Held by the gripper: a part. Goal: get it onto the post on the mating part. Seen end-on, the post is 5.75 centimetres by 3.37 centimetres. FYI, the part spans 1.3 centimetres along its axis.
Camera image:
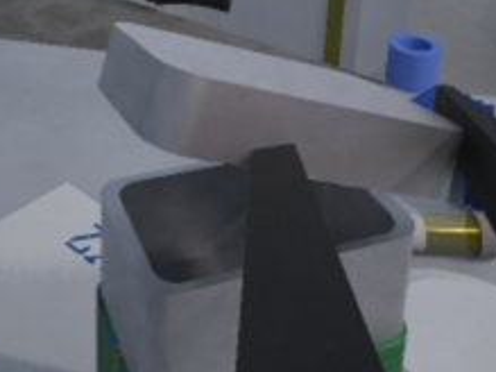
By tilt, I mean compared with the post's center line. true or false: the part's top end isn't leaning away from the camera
false

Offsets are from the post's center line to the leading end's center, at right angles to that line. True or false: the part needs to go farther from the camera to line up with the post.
True

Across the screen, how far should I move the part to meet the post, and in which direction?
1 mm to the left

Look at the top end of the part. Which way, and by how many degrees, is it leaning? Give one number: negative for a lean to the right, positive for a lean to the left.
-12°

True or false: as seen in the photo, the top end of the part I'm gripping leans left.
False

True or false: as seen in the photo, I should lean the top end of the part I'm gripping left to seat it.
True
